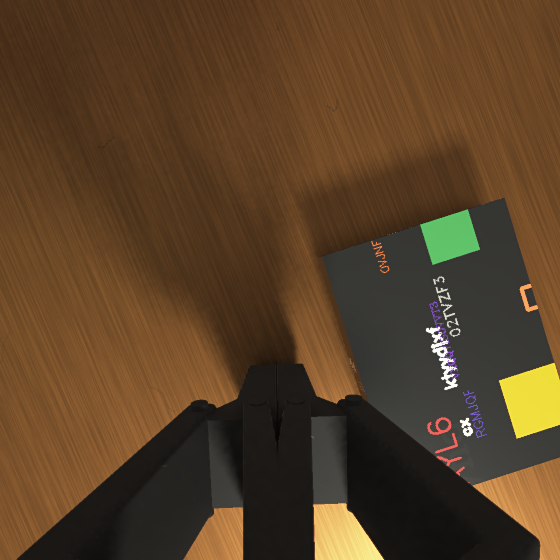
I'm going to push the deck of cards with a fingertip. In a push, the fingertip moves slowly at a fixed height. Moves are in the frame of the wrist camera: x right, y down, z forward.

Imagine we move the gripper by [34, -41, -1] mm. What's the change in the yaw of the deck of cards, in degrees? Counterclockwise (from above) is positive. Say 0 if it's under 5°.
-31
